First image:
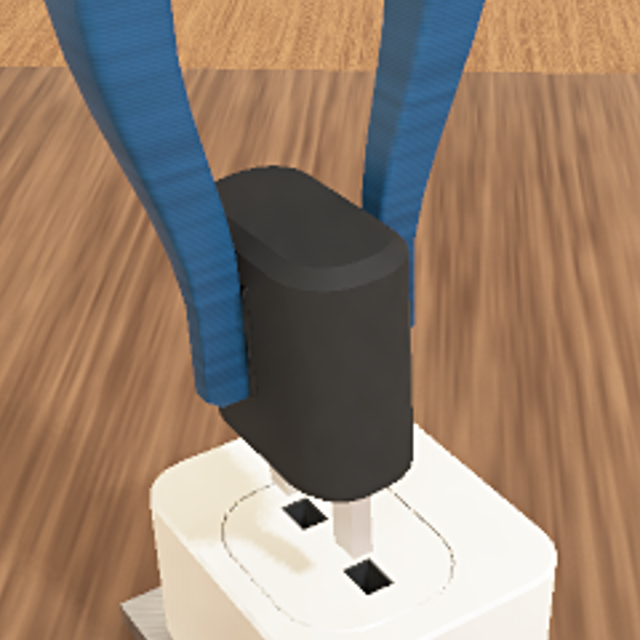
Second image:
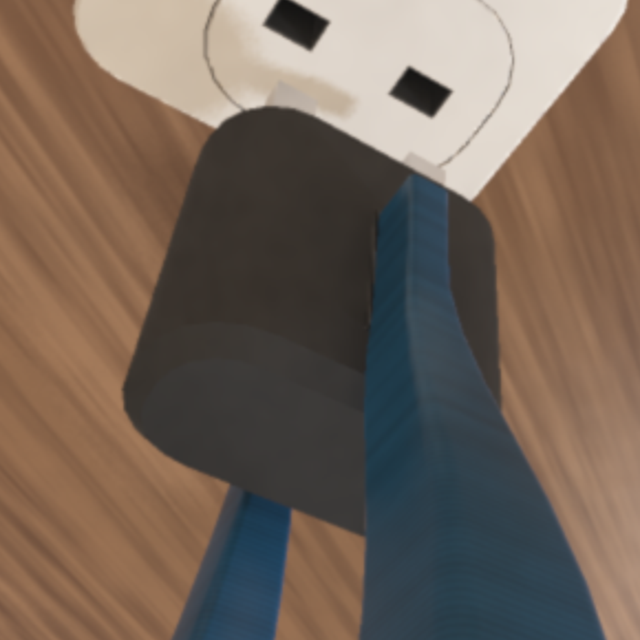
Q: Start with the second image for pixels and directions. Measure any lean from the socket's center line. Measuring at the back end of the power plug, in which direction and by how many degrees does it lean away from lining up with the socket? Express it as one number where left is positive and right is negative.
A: +2°
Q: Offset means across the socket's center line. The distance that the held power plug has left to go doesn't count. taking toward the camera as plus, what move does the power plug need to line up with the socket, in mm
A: +6.0 mm
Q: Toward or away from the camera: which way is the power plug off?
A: Away from the camera
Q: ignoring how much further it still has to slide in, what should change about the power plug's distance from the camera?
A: make it closer
